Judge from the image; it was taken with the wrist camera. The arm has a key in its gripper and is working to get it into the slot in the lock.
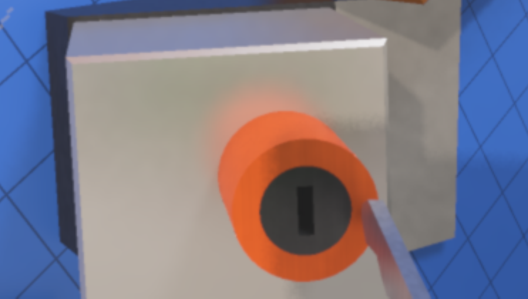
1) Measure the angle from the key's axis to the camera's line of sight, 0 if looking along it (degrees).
32.3°
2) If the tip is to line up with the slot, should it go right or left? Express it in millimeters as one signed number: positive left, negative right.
9
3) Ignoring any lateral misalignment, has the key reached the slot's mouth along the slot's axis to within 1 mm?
Yes
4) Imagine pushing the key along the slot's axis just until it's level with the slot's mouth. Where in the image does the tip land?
[368, 209]
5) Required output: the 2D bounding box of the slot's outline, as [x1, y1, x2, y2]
[296, 185, 314, 235]
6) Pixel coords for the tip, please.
[369, 210]
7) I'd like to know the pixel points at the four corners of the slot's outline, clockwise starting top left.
[296, 186], [312, 185], [314, 234], [298, 235]
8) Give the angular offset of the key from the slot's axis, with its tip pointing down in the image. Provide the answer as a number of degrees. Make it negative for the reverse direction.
-7.8
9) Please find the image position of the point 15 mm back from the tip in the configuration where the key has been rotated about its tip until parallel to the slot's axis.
[410, 262]
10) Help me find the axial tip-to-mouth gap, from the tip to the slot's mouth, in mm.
0 mm
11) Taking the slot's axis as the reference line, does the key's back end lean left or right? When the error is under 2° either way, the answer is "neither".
Left
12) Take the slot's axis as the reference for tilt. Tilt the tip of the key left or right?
Left
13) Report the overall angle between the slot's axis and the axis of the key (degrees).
9.2°
